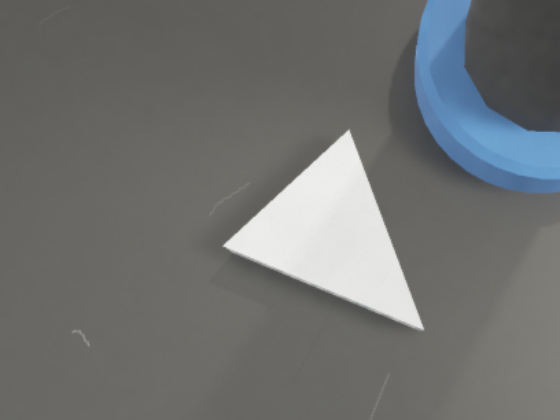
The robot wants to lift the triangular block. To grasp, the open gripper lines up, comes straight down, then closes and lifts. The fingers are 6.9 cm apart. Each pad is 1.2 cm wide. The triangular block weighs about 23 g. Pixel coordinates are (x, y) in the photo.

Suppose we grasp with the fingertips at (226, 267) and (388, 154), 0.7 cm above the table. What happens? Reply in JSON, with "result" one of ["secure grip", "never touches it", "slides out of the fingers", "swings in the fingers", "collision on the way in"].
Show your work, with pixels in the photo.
Way in: clear.
The fingers overlap it by 0.6 cm from their tips.
Width at the pads: 5.5 cm
Once gripped, the pads press on it about 10° from head-on.
Weight: about 23 g
Center of mass: (333, 237), 1.4 cm horizontally from the middle of where it's gripped
The pads can hold that.
Answer: {"result": "secure grip"}
